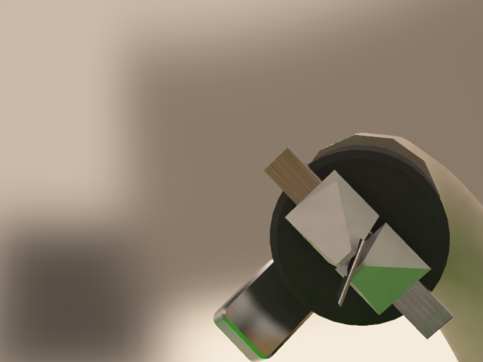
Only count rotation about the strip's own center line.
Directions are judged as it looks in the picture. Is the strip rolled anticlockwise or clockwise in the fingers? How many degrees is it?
Anticlockwise, 25°
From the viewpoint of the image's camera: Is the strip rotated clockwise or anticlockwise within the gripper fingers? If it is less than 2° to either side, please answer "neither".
Anticlockwise
